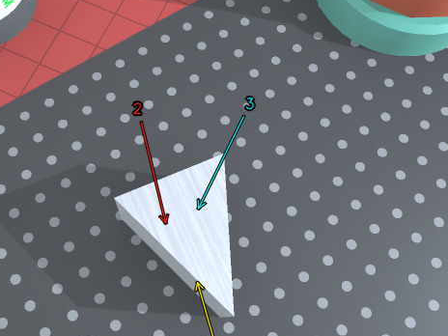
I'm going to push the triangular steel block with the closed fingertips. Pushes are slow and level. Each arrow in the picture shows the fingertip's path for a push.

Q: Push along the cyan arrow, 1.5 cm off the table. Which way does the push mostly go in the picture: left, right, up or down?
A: down

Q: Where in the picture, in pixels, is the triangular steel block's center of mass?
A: (187, 229)

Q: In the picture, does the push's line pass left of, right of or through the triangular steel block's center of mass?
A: Through it

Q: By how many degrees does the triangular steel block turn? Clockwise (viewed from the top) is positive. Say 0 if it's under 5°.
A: 0
